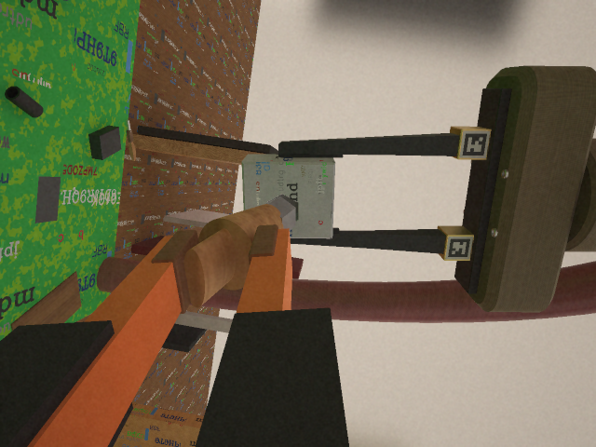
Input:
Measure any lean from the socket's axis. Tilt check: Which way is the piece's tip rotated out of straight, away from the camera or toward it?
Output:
The tip is rotated 4.5° toward the camera.
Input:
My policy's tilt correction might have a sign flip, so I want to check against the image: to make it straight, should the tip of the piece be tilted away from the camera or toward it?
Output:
The tip should be tilted away from the camera.
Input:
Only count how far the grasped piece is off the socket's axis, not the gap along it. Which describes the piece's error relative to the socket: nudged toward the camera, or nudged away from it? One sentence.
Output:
It's nudged toward the camera.
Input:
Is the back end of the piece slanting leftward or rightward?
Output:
It slants leftward.
